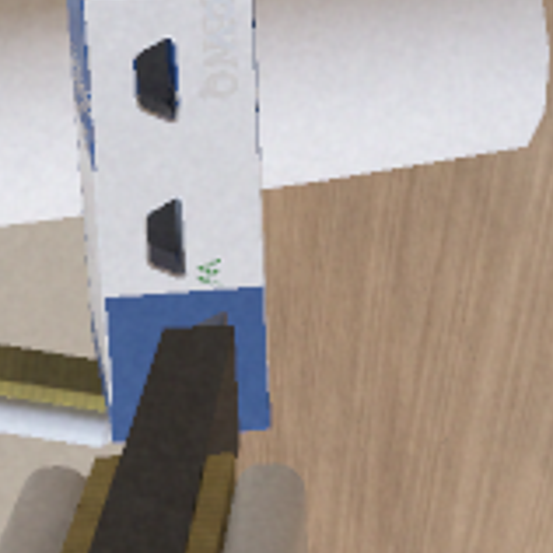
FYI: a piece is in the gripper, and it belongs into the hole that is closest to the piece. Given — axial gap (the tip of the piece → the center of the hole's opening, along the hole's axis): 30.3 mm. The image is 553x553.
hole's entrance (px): (166, 238)
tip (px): (210, 353)
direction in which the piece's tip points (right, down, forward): [-0.01, -0.37, 0.93]
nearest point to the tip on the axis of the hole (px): (203, 347)
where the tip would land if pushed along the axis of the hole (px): (172, 243)
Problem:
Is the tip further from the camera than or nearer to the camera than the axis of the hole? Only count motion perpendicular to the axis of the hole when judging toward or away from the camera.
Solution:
further
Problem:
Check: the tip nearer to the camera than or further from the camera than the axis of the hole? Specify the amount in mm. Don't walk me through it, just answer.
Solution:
further, 0.6 mm
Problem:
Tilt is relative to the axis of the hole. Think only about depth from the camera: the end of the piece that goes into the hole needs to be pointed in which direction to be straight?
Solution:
Toward the camera
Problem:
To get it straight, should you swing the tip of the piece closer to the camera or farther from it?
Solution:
closer
